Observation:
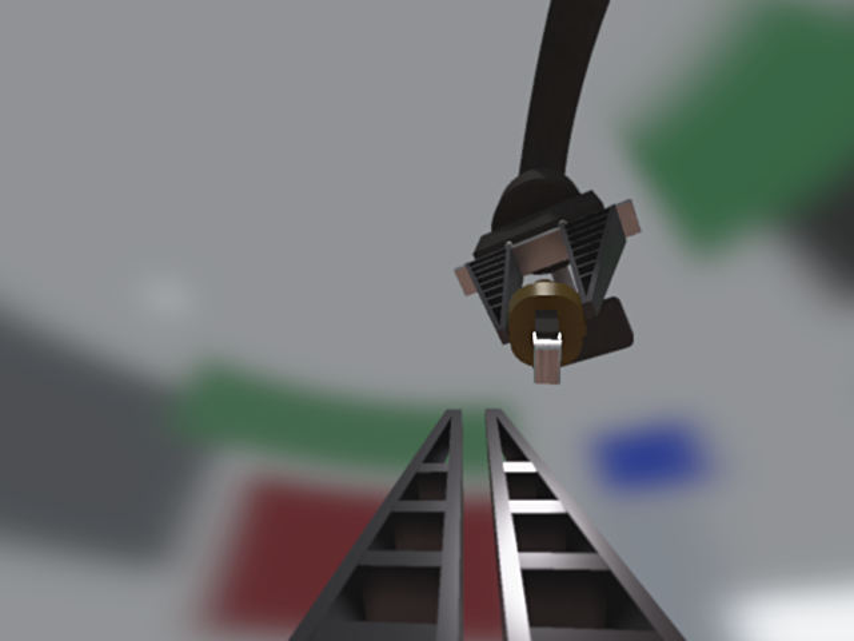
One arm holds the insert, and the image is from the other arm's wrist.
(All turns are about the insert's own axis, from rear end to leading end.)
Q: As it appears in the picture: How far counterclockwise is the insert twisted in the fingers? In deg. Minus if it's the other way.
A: -19.8

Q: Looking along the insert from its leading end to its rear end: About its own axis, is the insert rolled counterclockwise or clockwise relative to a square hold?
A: Clockwise

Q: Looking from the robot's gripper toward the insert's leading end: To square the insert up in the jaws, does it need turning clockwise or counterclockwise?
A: Clockwise

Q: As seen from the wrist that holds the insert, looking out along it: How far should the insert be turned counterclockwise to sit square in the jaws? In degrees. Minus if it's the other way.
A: -19.8
